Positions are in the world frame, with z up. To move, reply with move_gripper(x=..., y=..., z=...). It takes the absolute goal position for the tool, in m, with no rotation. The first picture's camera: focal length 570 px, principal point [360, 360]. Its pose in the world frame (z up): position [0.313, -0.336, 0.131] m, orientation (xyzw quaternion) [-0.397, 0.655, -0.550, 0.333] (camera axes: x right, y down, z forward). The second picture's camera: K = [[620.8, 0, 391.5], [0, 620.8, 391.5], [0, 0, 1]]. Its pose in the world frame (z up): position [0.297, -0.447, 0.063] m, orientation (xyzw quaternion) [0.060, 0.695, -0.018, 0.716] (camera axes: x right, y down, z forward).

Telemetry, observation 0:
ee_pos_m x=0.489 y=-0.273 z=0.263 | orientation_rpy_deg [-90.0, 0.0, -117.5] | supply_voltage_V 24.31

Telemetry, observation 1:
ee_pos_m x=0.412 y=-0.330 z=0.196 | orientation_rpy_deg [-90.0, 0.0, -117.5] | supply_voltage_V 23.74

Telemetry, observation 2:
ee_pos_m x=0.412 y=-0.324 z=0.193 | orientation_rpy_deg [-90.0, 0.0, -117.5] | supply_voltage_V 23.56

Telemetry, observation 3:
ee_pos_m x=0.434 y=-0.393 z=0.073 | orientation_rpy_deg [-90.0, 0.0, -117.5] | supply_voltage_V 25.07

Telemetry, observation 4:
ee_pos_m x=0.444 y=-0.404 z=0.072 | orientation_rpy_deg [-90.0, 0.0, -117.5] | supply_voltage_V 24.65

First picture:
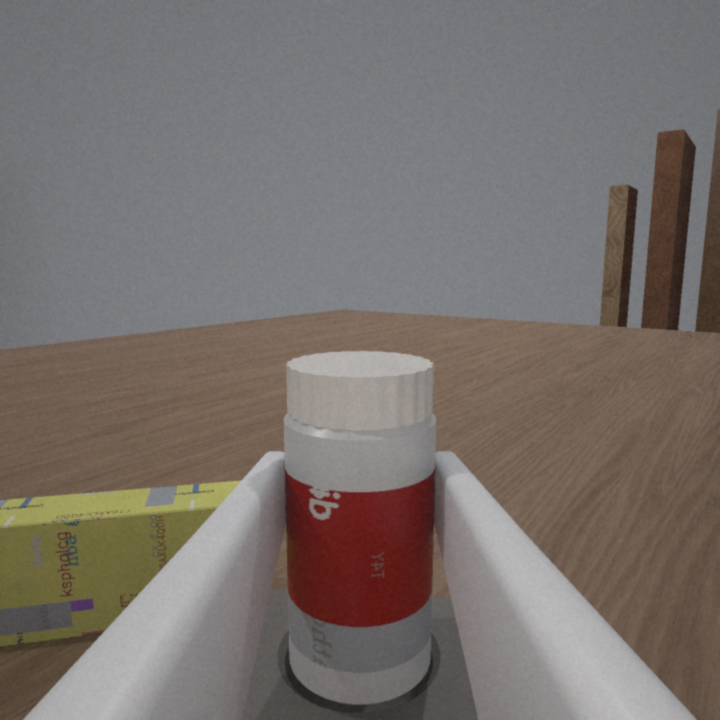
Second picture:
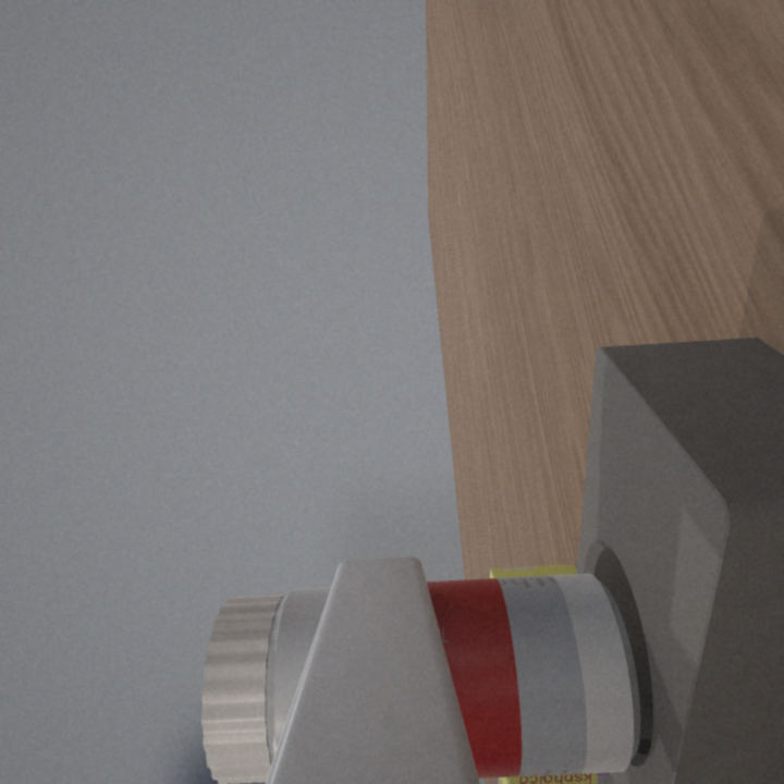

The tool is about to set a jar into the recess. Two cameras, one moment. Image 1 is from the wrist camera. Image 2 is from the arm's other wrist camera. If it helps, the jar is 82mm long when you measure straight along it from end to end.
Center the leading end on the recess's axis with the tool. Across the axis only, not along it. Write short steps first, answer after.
Now at x=0.444 y=-0.404 z=0.072
Move by x=0.005 y=-0.003 z=0.000
x: 0.444 + 0.005 = 0.449
y: -0.404 - 0.003 = -0.407
z: 0.072 + 0.000 = 0.072
So: move_gripper(x=0.449, y=-0.407, z=0.072)
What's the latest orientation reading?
[-90.0, 0.0, -117.5]
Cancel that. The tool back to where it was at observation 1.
move_gripper(x=0.412, y=-0.330, z=0.196)
